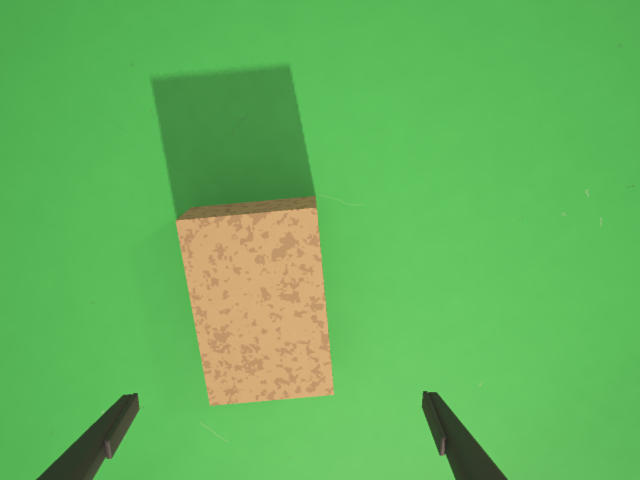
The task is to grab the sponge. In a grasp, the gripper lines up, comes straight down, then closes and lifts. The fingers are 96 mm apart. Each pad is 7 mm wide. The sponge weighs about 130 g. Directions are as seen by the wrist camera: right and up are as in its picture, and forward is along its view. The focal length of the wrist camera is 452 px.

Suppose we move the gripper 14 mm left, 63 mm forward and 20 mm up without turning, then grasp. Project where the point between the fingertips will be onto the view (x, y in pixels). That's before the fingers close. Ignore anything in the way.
(264, 312)

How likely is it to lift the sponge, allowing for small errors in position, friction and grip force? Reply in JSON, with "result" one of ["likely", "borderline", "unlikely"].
{"result": "borderline"}
